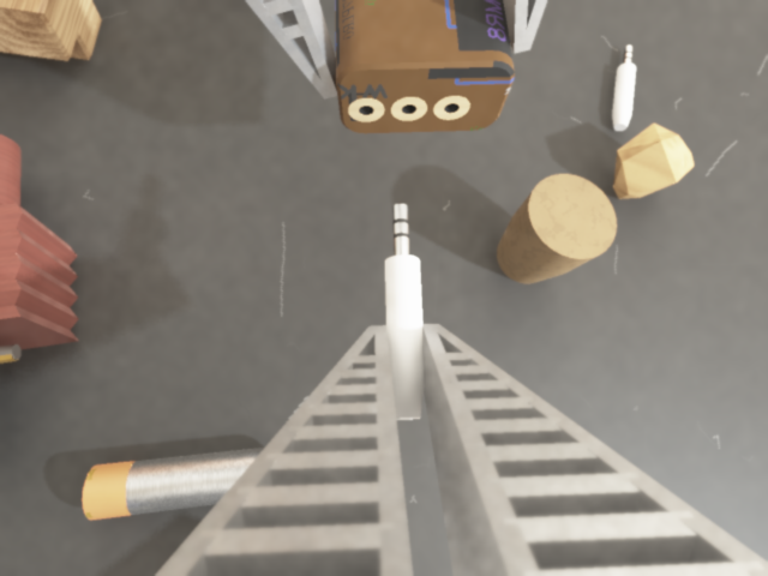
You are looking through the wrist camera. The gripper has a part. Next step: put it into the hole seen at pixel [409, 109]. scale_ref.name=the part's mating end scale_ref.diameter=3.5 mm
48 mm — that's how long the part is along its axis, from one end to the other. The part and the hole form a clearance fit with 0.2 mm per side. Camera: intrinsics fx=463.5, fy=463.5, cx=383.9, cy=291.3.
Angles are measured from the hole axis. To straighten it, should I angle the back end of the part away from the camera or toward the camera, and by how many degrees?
Away from the camera, 2 degrees
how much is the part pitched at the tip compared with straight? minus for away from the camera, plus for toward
-2°
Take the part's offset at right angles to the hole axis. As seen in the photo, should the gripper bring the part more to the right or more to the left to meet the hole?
It should bring it more to the right.
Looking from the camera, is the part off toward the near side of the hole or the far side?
Near side
